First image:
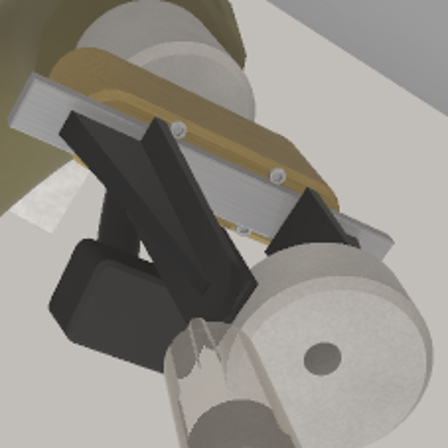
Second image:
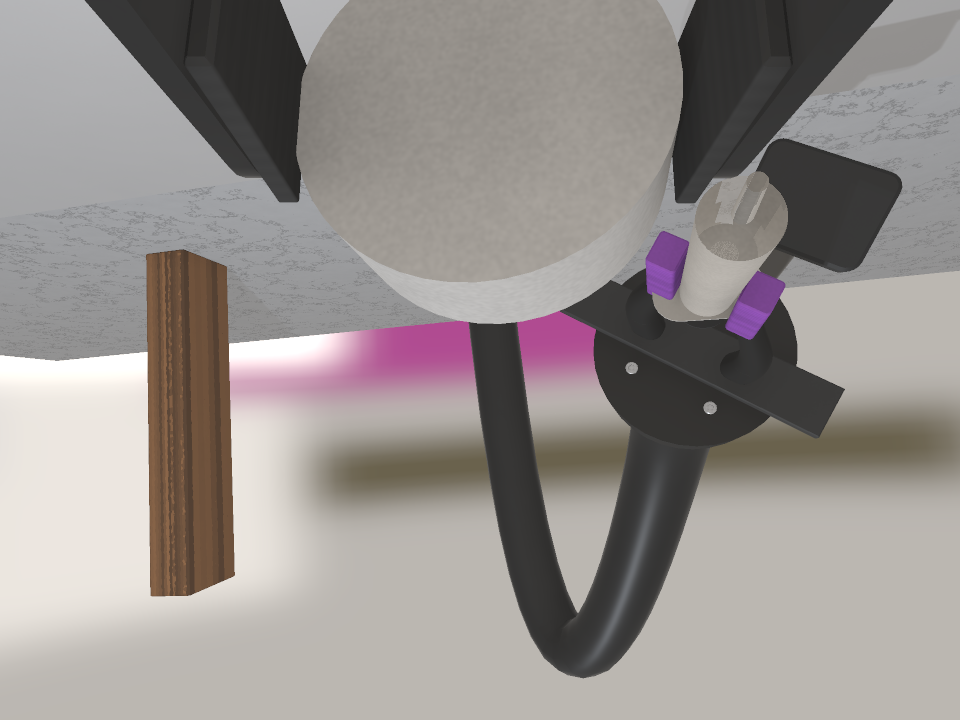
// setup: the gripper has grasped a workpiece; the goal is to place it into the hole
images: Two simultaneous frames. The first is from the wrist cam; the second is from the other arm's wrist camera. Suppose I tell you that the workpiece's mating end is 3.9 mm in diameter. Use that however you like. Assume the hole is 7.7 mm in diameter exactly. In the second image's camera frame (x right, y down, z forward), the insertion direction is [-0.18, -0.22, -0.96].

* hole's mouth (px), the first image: [322, 359]
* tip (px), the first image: [197, 325]
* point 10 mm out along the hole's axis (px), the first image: [334, 386]
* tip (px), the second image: [757, 181]
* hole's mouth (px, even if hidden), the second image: [530, 158]
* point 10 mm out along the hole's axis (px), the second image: [538, 193]
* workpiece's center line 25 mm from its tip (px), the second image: [736, 227]
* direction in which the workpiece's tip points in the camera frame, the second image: [-0.26, -0.07, -0.96]
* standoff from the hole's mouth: 14.8 mm
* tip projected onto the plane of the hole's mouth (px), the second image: [785, 124]
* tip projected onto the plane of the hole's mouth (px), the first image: [188, 287]
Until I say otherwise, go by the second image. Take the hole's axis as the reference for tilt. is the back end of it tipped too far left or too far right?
right
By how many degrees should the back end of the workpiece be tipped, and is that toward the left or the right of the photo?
3°, toward the left.
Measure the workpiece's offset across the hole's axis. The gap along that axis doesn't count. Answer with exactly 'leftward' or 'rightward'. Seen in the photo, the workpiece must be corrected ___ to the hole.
leftward
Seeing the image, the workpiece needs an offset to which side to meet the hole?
The left
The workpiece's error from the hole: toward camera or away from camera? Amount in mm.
Away from camera, 7.2 mm.
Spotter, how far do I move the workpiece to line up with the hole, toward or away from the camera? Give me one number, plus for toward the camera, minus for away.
+7.2 mm
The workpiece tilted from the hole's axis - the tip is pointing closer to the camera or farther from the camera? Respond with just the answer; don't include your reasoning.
closer
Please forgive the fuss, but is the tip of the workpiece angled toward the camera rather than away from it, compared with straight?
Yes
